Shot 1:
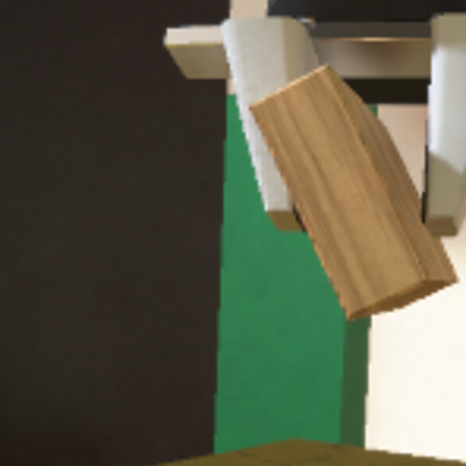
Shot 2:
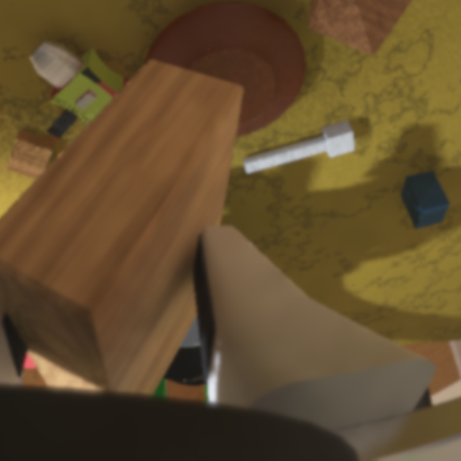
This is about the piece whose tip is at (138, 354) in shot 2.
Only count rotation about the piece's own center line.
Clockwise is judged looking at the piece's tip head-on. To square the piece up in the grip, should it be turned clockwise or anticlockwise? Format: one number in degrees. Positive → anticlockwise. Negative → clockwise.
-28
